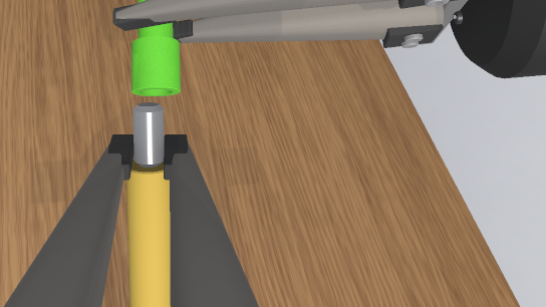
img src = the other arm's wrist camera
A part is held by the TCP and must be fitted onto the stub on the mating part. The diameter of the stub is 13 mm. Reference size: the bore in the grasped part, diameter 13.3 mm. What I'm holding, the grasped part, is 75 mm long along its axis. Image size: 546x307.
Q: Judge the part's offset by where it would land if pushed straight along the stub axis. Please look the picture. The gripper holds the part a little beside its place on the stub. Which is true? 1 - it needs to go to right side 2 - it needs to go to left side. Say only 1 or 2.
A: 2

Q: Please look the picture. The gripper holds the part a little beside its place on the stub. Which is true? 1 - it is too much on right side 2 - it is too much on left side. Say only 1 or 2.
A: 1

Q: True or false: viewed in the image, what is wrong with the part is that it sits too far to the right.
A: True

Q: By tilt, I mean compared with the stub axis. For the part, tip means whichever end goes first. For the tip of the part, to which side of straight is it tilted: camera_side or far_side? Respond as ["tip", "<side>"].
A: ["tip", "camera_side"]

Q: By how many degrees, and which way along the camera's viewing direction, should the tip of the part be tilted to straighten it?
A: 20° away from the camera
